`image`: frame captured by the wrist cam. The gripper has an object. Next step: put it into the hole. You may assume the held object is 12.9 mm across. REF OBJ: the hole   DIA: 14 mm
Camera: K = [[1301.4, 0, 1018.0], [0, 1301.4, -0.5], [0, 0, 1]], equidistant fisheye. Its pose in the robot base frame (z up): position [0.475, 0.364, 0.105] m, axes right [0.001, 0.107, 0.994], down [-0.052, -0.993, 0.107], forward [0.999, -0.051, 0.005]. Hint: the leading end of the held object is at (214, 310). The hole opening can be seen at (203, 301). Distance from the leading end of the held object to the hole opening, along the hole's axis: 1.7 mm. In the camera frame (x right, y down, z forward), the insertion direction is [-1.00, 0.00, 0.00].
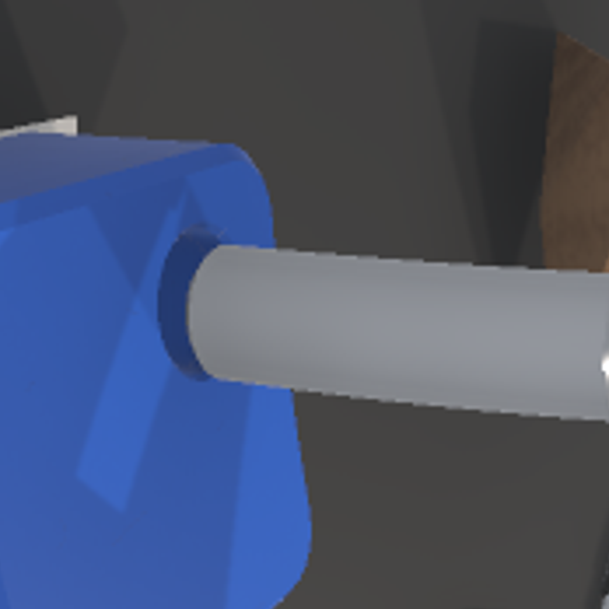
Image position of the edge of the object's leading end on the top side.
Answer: (218, 257)
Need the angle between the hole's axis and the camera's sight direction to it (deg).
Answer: 54 deg
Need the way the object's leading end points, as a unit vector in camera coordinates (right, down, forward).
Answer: [-1.00, -0.01, -0.03]
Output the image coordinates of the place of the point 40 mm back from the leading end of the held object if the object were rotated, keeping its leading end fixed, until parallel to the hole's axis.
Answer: (594, 344)
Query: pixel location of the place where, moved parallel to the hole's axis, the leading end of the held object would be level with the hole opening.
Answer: (200, 309)
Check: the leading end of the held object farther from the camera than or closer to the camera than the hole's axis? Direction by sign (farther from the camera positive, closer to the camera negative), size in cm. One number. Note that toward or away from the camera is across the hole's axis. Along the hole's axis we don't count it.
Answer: -0.04
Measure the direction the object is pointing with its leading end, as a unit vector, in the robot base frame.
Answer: [-0.03, -0.09, -1.00]
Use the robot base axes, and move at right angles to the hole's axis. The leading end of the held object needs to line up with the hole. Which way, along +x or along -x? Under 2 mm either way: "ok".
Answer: ok
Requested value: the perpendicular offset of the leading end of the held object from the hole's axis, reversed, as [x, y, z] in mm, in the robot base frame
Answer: [0.6, 0.6, -0.1]
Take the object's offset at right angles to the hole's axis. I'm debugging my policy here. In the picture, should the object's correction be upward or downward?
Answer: Upward
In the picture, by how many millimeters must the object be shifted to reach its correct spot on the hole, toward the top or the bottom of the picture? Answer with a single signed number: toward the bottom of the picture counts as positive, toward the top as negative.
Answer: -0.7 mm
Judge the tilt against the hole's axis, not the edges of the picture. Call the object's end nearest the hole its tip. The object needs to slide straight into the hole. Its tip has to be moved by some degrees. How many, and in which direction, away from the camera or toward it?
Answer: 2 degrees, away from the camera.
